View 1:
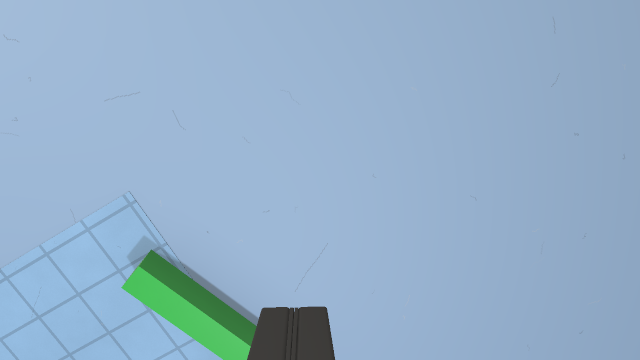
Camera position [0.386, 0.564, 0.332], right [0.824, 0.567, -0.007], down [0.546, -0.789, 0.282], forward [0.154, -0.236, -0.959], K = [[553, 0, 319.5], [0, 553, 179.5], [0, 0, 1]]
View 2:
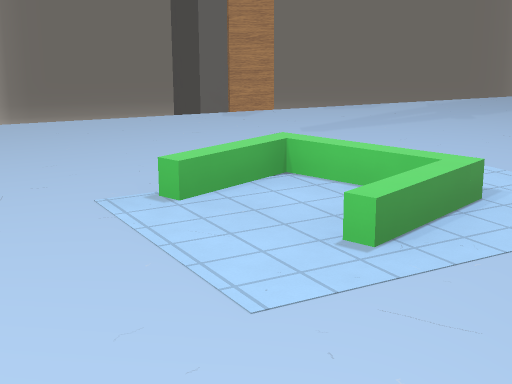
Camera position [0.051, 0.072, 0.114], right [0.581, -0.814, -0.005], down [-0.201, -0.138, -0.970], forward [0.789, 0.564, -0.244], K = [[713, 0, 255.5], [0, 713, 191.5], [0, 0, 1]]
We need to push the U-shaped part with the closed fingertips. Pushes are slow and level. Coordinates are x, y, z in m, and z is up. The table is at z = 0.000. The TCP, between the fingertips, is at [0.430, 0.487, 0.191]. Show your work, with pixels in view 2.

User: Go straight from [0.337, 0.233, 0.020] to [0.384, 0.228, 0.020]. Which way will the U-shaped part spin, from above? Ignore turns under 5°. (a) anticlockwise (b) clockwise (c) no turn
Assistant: Center of mass: [335, 172]
Path: [331, 215] to [383, 196]
Looking along the push, its line passes 0.071 m right of the center of mass.
Pushing on the right turns it counterclockwise.
Answer: a
